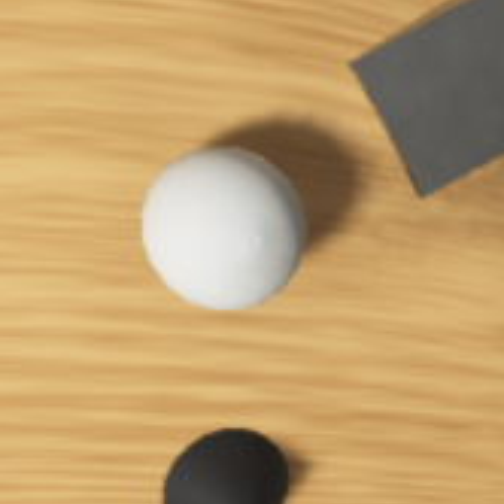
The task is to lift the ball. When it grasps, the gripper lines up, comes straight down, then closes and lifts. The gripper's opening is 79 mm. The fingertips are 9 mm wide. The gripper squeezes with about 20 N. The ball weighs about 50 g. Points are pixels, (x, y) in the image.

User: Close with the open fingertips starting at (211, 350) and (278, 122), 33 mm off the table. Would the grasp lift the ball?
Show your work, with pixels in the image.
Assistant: Way in: clear.
The fingers overlap it by 21 mm from their tips.
Width at the pads: 51 mm
Once gripped, the pads press on it about 10° from head-on.
Weight: about 50 g
Center of mass: (224, 228), 6 mm horizontally from the middle of where it's gripped
The pads can hold that.
Answer: Yes.
